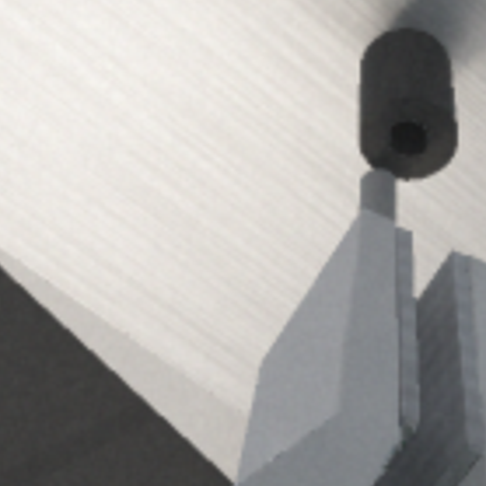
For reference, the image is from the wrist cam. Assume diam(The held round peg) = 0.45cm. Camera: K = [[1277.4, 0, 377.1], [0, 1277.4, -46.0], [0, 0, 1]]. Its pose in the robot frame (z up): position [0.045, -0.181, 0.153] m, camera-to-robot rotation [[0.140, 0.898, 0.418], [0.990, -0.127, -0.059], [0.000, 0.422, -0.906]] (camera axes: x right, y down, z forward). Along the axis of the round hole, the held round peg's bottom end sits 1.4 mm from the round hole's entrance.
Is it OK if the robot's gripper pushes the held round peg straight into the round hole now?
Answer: No. Move the held round peg 3.7 mm to the right and 5.4 mm nearer to the camera. Then guide it straight in.
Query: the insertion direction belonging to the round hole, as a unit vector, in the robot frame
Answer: [0.00, 0.00, -1.00]
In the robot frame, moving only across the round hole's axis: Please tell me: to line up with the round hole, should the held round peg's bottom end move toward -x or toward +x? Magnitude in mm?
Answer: 4.9 mm -x
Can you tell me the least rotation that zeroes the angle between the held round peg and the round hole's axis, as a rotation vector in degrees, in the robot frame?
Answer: [0, 0, 0]
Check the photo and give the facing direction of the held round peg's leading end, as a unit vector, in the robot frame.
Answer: [0.00, 0.00, -1.00]
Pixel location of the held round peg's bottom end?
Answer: [378, 184]
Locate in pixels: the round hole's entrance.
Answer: [408, 139]
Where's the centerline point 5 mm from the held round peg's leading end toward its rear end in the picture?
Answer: [378, 209]
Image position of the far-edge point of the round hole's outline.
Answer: [408, 155]
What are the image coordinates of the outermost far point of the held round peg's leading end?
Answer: [378, 199]
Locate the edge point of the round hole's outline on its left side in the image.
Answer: [388, 139]
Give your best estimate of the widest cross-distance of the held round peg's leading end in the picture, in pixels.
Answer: 37
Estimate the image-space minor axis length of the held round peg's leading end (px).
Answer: 30
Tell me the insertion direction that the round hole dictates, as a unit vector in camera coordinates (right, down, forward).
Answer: [0.00, -0.42, 0.91]
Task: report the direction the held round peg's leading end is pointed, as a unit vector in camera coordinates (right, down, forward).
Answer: [0.00, -0.42, 0.91]
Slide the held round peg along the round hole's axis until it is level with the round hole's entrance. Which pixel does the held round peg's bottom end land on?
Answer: [378, 177]
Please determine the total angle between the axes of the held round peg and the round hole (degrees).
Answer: 0
